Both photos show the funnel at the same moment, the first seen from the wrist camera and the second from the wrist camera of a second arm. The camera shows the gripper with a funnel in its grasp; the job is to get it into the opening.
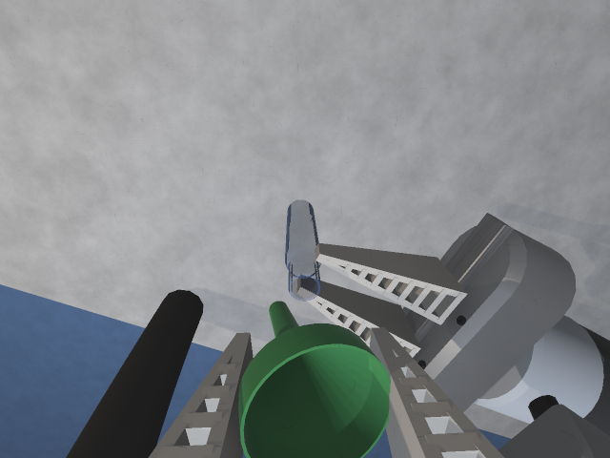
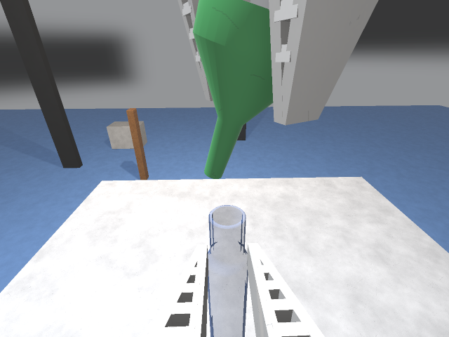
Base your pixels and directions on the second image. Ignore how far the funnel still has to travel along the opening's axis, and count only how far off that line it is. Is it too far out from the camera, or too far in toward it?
Too far out from the camera, 10.5 mm.
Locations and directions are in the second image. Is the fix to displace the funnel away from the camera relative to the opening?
No
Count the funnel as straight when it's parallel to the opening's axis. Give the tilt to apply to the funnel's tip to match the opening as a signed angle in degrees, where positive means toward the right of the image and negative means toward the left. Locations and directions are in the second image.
+17.1°
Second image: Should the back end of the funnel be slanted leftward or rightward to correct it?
It should be slanted leftward.
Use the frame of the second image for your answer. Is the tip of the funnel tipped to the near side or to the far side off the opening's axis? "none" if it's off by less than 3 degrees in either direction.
Far side
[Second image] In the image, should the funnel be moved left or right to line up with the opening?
Right
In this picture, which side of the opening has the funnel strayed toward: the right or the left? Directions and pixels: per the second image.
It has strayed toward the left.
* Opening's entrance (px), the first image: (304, 288)
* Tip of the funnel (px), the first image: (278, 309)
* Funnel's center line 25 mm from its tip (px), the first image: (291, 341)
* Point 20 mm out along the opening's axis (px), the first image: (306, 316)
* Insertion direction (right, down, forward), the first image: [-0.03, -0.42, 0.91]
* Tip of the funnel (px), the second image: (213, 173)
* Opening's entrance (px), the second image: (227, 215)
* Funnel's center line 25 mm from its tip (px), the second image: (230, 120)
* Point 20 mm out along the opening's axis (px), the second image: (227, 173)
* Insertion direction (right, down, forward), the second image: [0.01, 0.90, 0.44]
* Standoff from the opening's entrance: 14.7 mm
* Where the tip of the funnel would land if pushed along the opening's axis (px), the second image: (214, 201)
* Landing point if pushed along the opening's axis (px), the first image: (279, 289)
